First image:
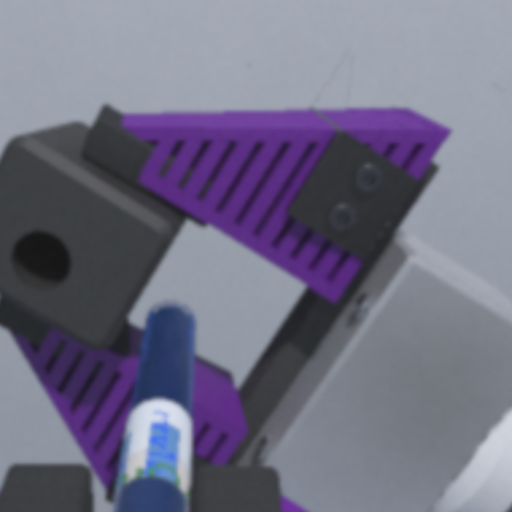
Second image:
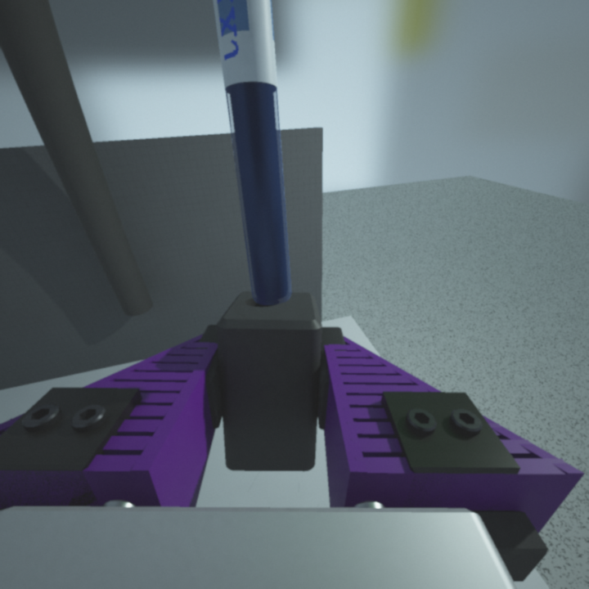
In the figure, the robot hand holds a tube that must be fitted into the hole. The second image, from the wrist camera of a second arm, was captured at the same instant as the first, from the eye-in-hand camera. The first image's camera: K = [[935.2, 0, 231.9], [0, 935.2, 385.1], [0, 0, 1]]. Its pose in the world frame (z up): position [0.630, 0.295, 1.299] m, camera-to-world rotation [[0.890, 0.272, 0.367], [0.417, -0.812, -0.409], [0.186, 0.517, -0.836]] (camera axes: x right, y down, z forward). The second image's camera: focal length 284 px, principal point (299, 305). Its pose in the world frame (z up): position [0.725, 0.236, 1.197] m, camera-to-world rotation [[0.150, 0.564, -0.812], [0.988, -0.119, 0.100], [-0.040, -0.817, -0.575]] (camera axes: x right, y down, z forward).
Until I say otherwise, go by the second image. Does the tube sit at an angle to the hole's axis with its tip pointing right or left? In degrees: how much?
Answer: Right, 5.2°
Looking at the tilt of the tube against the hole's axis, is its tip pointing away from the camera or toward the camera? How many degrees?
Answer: Away, 6.7°
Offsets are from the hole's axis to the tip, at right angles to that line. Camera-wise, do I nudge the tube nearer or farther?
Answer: farther
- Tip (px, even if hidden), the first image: (171, 321)
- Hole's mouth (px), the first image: (41, 260)
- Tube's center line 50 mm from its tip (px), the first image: (153, 485)
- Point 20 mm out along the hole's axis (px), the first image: (9, 286)
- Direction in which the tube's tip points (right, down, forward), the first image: [-0.02, -0.44, 0.90]
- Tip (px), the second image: (272, 298)
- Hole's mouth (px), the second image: (262, 301)
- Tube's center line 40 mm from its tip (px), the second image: (248, 61)
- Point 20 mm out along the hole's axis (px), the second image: (260, 233)
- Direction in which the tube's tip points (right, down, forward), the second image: [0.05, 0.91, 0.41]
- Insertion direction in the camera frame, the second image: [-0.02, 0.96, 0.29]
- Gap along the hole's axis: 7.8 mm
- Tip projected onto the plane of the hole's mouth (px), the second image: (272, 332)
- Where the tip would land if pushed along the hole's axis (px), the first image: (176, 310)
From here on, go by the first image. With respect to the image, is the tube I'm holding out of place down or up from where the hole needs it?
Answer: down
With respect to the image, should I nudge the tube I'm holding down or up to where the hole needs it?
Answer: up
